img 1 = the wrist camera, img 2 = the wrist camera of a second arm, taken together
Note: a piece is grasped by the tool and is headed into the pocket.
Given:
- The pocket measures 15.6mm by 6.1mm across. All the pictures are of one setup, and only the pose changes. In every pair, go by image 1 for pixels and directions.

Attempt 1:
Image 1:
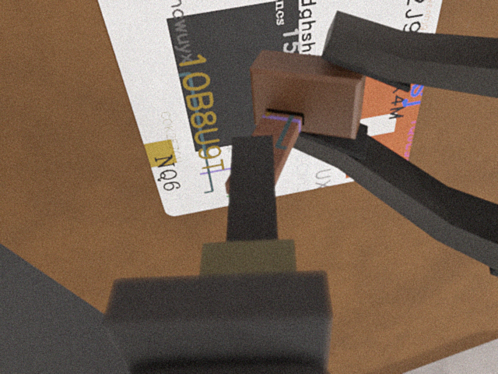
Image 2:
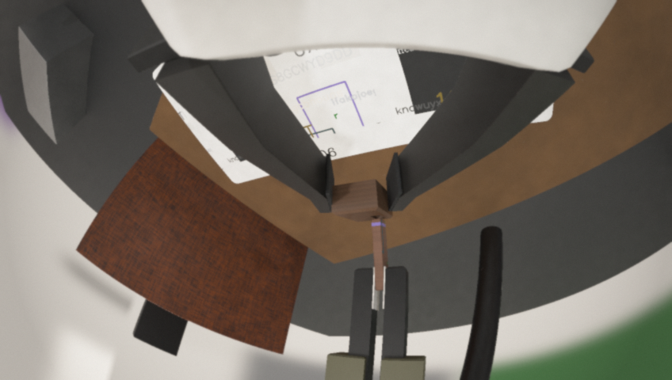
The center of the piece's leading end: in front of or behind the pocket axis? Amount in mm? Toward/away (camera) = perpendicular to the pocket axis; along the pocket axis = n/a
0 mm

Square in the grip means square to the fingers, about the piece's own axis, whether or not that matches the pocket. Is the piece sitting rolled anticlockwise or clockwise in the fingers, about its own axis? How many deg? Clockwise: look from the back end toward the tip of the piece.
0 deg

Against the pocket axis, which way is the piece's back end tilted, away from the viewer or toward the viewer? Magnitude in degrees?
0 deg
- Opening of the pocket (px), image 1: [284, 117]
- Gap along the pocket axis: 2 mm

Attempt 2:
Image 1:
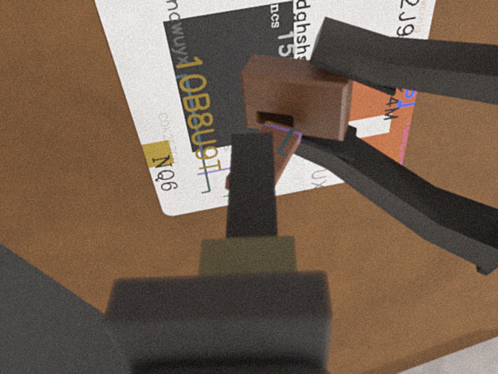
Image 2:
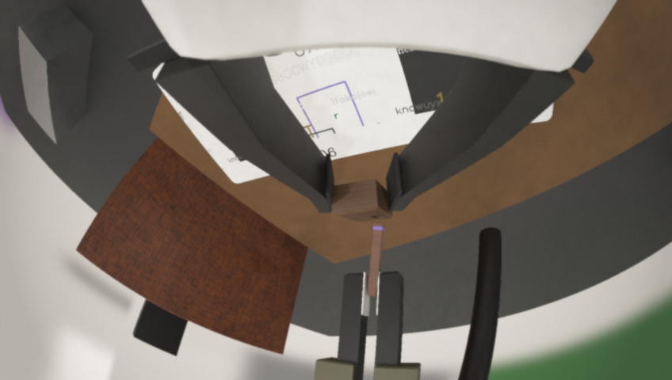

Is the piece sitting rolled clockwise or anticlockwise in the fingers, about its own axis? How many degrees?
Clockwise, 8 deg

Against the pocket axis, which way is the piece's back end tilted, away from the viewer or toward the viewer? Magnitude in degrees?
Toward, 8 deg
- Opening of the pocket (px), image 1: [274, 119]
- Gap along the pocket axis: 4 mm
